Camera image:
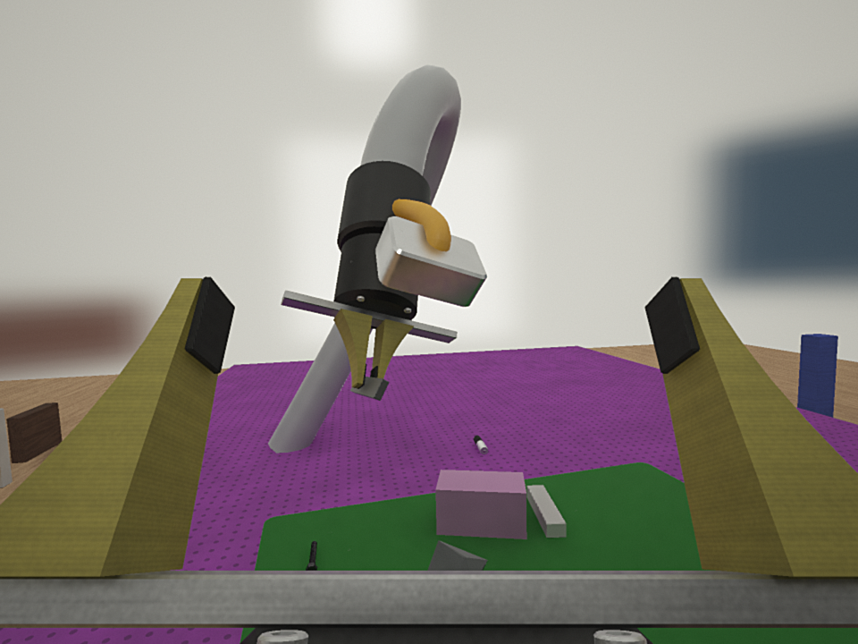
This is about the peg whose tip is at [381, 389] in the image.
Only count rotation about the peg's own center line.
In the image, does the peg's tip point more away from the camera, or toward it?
toward
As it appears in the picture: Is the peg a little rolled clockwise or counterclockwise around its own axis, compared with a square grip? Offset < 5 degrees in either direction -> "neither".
clockwise
